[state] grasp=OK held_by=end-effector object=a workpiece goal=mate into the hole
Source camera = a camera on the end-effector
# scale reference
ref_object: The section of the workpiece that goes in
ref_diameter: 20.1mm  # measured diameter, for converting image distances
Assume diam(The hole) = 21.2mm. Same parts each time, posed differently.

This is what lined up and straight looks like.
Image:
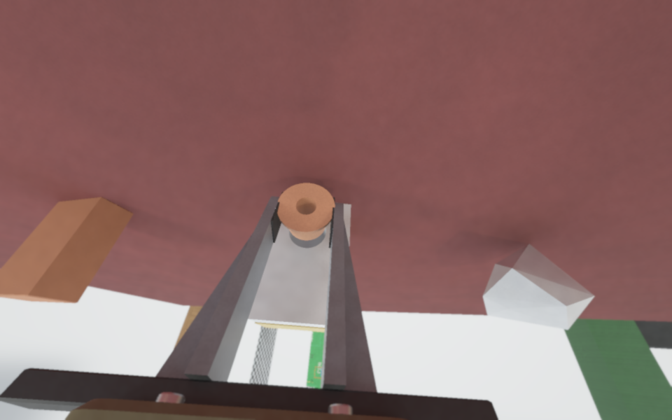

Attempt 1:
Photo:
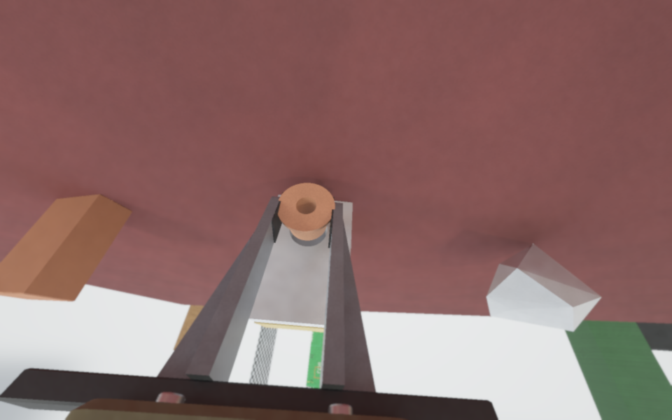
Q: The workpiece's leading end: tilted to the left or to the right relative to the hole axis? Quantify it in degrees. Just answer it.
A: 2° right

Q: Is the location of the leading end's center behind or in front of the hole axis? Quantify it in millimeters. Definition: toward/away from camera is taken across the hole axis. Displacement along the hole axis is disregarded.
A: 0 mm

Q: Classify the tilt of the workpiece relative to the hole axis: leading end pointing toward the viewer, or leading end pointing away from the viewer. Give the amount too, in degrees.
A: 1° toward
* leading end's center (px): (308, 223)
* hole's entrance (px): (308, 228)
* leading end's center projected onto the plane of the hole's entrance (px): (308, 228)

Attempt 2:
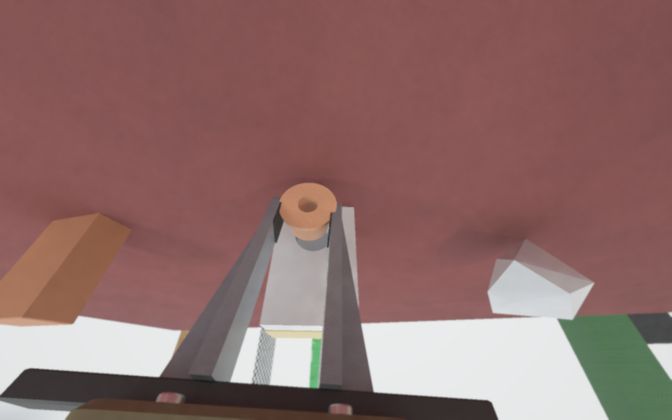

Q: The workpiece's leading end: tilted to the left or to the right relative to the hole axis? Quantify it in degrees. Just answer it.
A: 2° right

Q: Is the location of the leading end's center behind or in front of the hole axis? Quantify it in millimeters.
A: 0 mm

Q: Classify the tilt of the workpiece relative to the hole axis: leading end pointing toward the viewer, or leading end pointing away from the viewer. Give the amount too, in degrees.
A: 1° toward
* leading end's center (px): (309, 223)
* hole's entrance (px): (313, 234)
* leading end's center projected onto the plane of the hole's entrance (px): (310, 234)

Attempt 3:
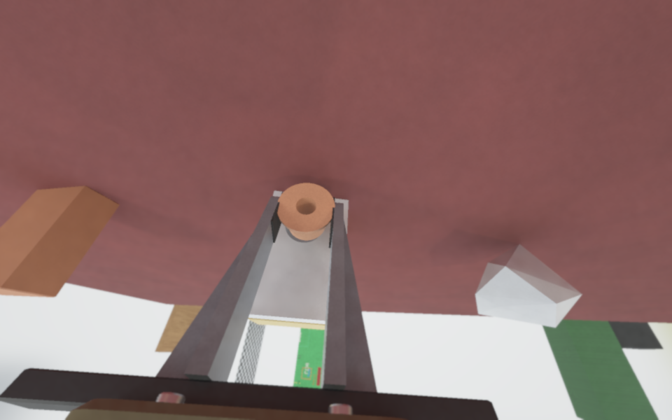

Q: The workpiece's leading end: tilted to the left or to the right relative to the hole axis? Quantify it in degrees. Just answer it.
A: 3° right

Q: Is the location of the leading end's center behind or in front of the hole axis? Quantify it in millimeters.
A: 2 mm in front

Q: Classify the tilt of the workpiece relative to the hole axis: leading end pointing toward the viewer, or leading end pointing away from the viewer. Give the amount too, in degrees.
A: 0°
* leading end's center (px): (307, 223)
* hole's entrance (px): (304, 225)
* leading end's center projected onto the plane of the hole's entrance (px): (307, 227)

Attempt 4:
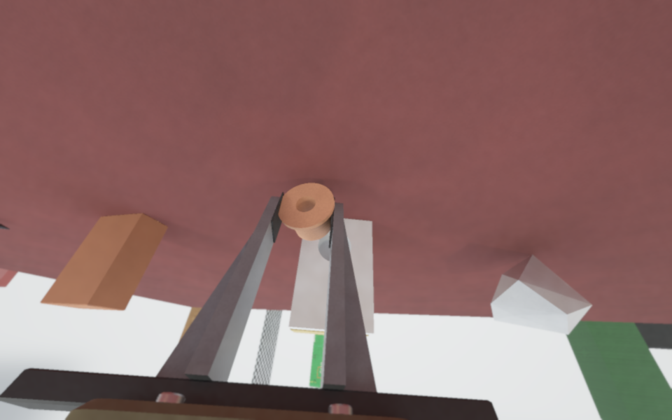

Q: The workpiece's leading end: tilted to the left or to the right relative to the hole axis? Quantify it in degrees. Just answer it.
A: 13° right

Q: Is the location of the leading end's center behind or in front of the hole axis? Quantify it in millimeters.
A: 0 mm

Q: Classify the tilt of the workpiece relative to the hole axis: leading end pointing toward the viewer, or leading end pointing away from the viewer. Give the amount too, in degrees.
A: 6° toward
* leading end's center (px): (313, 224)
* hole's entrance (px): (334, 246)
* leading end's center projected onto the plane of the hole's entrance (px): (313, 243)

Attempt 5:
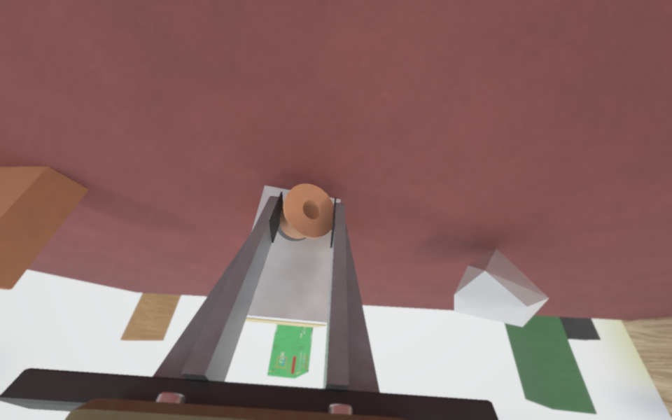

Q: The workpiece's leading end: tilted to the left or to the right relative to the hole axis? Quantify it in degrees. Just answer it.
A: 21° left

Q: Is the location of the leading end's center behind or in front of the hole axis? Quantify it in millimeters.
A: 0 mm

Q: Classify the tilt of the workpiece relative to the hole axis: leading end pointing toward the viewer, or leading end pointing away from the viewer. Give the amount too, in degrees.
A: 4° away
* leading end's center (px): (296, 220)
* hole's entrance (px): (295, 223)
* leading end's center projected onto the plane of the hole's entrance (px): (295, 223)

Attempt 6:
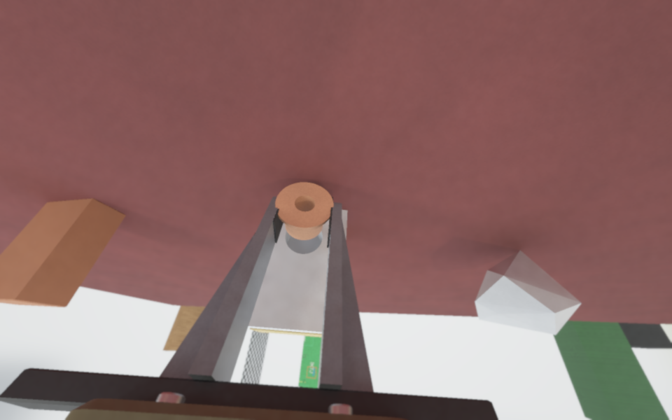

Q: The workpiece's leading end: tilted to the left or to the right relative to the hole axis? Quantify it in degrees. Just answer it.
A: 2° left

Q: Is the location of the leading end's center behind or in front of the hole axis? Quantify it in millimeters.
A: 2 mm behind

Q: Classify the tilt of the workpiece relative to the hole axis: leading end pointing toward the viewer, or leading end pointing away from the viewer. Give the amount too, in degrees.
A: 6° toward
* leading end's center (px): (304, 223)
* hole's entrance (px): (304, 236)
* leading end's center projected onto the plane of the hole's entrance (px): (304, 233)

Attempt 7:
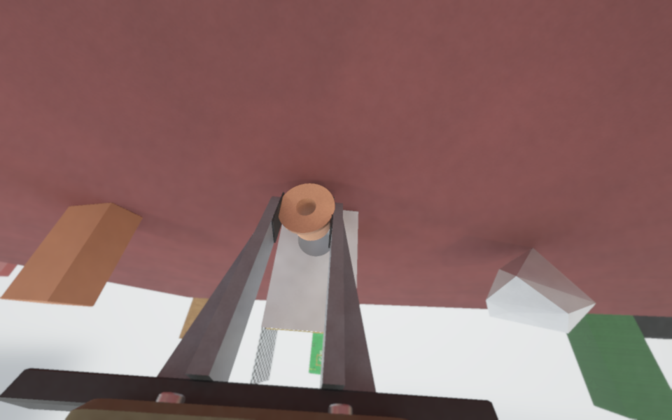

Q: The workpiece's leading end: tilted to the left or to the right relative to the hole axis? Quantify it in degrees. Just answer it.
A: 10° right

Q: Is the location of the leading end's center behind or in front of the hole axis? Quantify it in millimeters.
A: 4 mm behind

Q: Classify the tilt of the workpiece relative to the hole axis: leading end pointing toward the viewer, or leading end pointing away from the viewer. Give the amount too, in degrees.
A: 2° toward
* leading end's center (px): (312, 223)
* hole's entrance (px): (316, 238)
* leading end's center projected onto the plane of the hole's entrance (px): (312, 232)
